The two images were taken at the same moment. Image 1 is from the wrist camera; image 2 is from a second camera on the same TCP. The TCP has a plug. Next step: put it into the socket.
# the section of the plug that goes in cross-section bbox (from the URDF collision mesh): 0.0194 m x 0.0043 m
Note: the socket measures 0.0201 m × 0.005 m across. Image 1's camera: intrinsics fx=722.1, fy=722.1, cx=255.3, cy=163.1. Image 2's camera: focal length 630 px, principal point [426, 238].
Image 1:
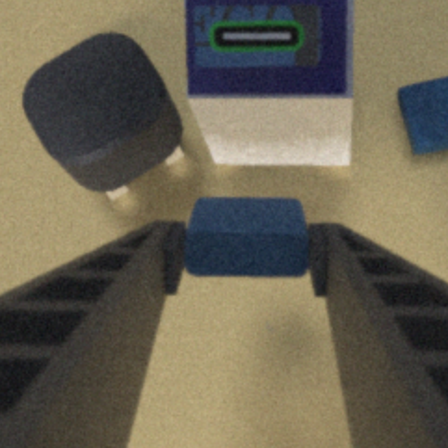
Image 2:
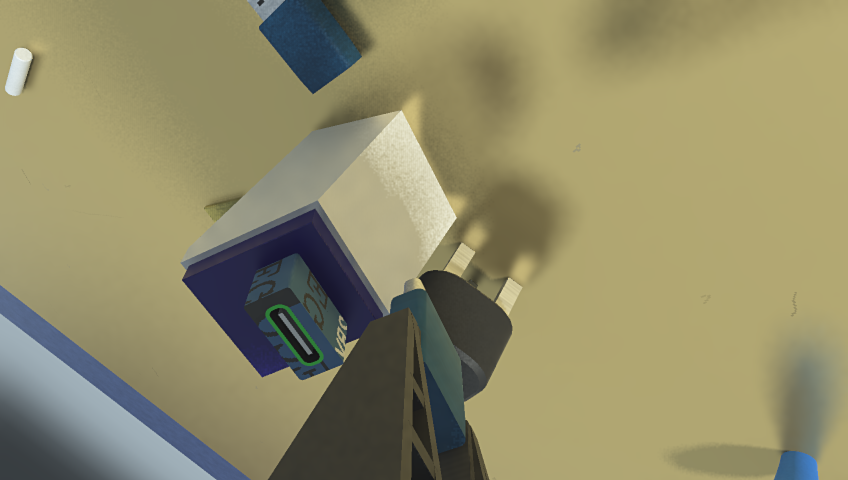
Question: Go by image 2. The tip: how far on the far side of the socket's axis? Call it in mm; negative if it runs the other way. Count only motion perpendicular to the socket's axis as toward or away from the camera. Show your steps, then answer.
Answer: Tip at [426, 311], socket at [295, 336]
Gap along the axis ≈ 10.9 mm
Pushed straight in, it lands at [424, 285]
Its miss has a component of 59.2 px closer to the camera
Scale that way ≈ 3.06 px/mm
Offset = 59.2 / 3.06 = 19.3 mm
Answer: -19.3
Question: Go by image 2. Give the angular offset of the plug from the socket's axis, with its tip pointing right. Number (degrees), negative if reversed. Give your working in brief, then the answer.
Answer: Tip at [426, 311]
20 mm back along its center line: [426, 360]
If it were straight, that would be at [431, 367]
The difference has a component of 5.6 px left
At about 4.64 px/mm, that's 5.6 / 4.64 = 1.2 mm
Its tail end leans asin(1.2 / 20) = 3° that way, so its tip points right
Answer: 3
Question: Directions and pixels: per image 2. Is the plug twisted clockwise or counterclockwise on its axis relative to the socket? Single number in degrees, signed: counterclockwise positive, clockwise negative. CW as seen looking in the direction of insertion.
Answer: -2
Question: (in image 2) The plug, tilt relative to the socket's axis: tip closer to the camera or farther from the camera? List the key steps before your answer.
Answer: Tip at [426, 311]
20 mm back along its center line: [426, 360]
If it were straight, that would be at [431, 367]
The difference has a component of 6.9 px closer to the camera
At about 3.58 px/mm, that's 6.9 / 3.58 = 1.9 mm
Its tail end leans asin(1.9 / 20) = 5° that way, so its tip points farther from the camera
Answer: farther
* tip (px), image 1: [248, 205]
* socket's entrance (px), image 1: [256, 36]
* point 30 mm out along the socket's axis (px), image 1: [238, 39]
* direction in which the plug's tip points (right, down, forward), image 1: [0.00, -0.19, 0.98]
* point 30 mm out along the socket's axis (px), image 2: [277, 421]
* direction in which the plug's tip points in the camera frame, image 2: [0.00, -0.42, 0.91]
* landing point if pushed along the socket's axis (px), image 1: [254, 194]
